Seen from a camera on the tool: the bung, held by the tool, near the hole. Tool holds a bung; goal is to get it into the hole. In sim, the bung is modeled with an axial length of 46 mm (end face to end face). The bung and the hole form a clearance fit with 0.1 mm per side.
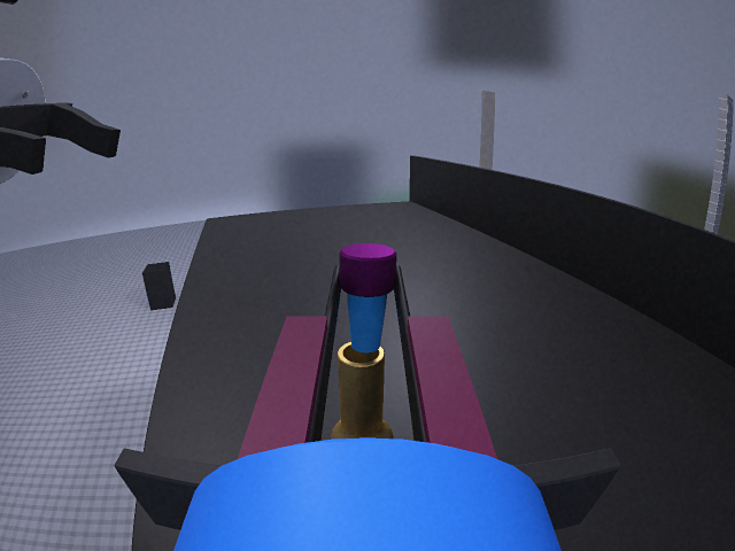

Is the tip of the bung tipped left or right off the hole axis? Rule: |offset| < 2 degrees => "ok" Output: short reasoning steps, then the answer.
Tip at (365, 345)
30 mm back along its center line: (367, 285)
If it were straight, that would be at (365, 286)
The difference has a component of 1.7 px right
At about 2.32 px/mm, that's 1.7 / 2.32 = 0.7 mm
Its rear end leans asin(0.7 / 30) = 1° that way, so its tip points left
So: ok
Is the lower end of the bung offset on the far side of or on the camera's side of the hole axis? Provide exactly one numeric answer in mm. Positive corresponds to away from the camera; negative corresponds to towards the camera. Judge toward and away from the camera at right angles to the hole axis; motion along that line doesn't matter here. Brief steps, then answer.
Tip at (365, 345), hole at (361, 352)
Gap along the axis ≈ 4.6 mm
Pushed straight in, it lands at (365, 353)
Its miss has a component of 1.0 px towards the camera
Scale that way ≈ 1.17 px/mm
Offset = 1.0 / 1.17 = 0.9 mm
So: -0.9
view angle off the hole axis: 56 degrees
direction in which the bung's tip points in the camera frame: [-0.02, 0.94, 0.34]
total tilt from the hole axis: 3 degrees
